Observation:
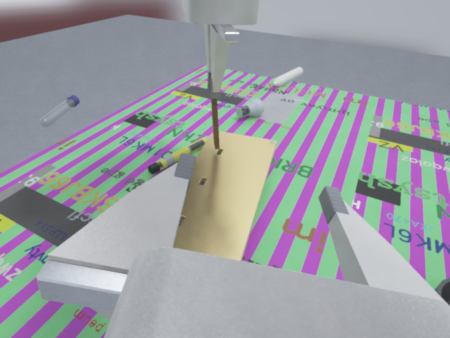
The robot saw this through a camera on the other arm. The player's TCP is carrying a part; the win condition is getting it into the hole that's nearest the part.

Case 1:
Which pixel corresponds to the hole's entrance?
[219, 151]

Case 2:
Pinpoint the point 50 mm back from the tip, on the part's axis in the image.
[214, 110]

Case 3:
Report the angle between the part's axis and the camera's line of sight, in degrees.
49.7 deg

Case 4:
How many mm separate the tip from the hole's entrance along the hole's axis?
7 mm

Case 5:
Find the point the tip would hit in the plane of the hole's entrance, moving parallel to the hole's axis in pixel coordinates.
[216, 151]

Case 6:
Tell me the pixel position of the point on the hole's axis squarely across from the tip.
[219, 146]

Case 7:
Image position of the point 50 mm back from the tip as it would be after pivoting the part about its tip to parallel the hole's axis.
[216, 107]

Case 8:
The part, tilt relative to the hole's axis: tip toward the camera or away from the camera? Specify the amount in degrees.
away, 7.3 deg

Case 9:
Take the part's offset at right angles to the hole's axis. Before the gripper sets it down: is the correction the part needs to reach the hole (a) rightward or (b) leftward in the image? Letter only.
a

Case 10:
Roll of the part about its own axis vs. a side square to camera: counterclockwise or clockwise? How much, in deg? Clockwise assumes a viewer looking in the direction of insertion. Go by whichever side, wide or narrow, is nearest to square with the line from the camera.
Hard to tell from this view: somewhere between 2.0 deg counterclockwise and 45.0 deg counterclockwise. I'd look again from closer, or from another side.

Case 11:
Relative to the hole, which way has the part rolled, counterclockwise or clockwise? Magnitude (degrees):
Can't tell exactly from this view: somewhere between 4.0 deg counterclockwise and 47.0 deg counterclockwise. A closer look or another angle would help.
